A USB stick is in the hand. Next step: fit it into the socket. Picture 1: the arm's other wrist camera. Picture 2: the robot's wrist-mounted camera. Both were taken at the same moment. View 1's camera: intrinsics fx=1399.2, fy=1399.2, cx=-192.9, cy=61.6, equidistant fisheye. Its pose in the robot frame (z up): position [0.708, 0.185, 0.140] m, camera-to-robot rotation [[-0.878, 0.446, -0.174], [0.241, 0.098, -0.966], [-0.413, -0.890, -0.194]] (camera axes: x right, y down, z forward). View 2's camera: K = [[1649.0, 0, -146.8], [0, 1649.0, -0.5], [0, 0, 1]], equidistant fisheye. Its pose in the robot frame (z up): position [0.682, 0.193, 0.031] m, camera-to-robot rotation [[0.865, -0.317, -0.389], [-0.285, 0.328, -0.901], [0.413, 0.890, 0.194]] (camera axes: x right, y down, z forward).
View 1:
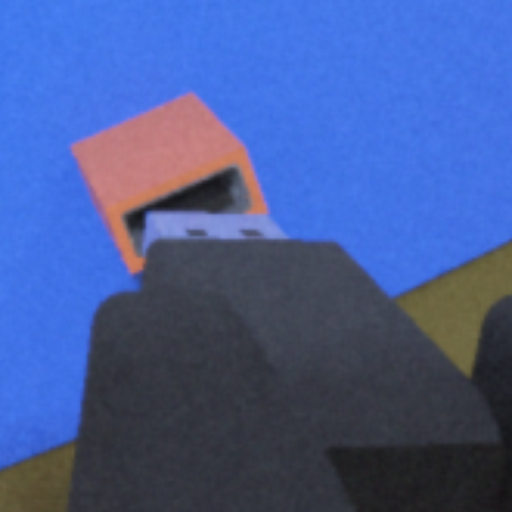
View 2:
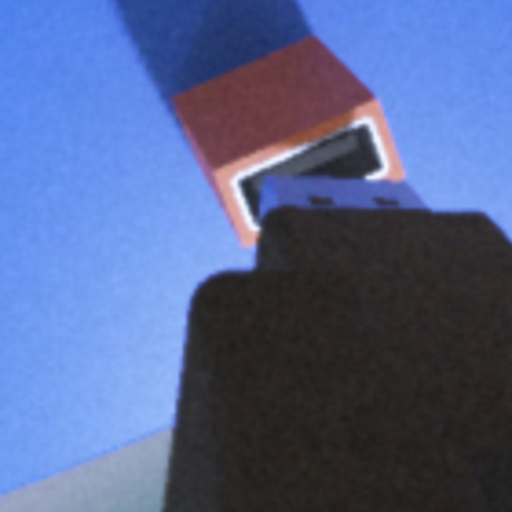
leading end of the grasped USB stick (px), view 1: (205, 235)
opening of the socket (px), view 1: (187, 211)
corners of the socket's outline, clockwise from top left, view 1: (123, 215), (236, 165), (251, 206), (139, 256)
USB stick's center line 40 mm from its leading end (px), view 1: (350, 434)
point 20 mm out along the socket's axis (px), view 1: (241, 286)
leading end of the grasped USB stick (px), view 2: (332, 204)
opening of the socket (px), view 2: (311, 174)
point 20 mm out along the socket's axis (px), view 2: (376, 263)
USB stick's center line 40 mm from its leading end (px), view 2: (493, 437)
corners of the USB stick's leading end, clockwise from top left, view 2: (263, 174), (407, 179), (399, 232), (256, 228)
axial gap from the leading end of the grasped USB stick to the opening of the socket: 7 mm
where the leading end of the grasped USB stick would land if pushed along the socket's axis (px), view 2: (311, 175)
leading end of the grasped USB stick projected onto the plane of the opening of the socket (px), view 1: (187, 210)
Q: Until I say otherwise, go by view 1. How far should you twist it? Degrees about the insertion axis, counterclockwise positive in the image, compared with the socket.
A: +27
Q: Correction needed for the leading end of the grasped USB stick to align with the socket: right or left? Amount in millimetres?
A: 0 mm
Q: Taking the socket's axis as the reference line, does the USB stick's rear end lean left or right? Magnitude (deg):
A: right, 1 degree
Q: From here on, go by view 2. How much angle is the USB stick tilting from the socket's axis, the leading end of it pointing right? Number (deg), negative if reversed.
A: +1
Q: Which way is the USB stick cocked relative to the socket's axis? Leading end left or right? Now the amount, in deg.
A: right, 1 degree
